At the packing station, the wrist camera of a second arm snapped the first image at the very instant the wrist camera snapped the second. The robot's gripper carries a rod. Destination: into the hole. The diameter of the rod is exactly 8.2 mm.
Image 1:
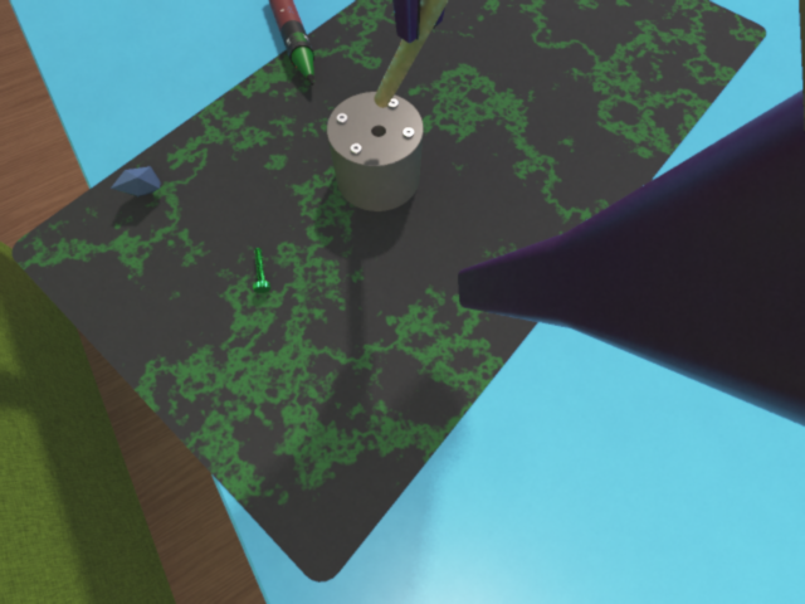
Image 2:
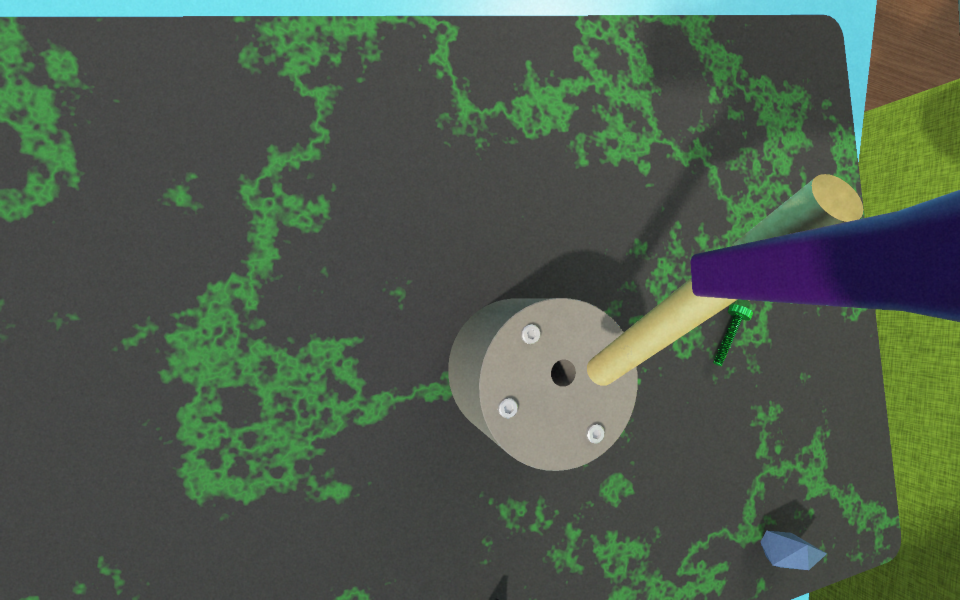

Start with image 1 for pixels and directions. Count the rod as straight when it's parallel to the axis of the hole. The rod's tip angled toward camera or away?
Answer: away
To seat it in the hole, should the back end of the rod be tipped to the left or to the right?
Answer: left
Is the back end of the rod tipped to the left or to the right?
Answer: right
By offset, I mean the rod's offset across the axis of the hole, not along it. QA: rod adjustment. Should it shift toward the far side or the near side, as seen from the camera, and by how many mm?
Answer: Far side, 2.9 mm
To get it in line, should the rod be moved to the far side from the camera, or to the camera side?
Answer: To the far side from the camera, 2.9 mm.
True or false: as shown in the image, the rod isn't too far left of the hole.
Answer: True
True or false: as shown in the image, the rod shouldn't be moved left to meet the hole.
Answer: False
